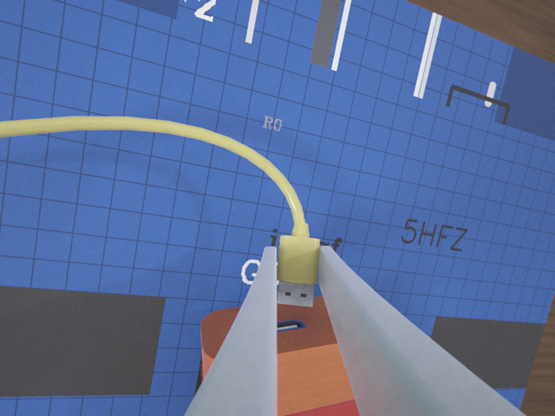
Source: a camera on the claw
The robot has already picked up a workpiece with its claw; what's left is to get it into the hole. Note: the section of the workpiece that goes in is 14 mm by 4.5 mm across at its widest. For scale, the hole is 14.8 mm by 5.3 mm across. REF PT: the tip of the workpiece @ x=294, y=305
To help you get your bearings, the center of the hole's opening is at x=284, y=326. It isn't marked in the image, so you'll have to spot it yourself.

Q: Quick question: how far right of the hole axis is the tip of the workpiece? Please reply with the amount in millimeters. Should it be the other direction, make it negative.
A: 4.2
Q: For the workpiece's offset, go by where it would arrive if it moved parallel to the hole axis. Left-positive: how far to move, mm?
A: 4.2 mm
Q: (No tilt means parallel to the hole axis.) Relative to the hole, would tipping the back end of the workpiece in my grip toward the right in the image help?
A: No
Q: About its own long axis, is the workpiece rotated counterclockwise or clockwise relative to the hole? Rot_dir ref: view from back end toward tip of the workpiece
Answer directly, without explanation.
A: clockwise
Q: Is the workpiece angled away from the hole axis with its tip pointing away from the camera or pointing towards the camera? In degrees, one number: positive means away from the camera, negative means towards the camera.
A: -19.3
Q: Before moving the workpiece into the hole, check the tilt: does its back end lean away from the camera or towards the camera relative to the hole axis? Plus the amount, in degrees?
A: away, 19.3°
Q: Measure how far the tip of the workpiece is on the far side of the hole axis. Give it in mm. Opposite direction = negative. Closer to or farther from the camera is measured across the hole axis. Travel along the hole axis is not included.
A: -1.0
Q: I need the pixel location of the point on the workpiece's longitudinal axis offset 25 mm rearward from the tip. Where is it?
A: x=299, y=242
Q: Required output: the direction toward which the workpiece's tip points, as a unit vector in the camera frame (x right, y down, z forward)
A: [-0.10, 0.98, -0.17]
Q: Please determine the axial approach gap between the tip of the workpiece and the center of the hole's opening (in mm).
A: 9.7 mm
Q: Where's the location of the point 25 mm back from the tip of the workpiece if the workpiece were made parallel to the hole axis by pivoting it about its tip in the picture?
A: x=294, y=244
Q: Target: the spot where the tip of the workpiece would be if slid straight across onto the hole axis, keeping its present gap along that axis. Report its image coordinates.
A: x=284, y=303
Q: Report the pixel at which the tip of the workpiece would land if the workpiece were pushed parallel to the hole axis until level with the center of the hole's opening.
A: x=294, y=327
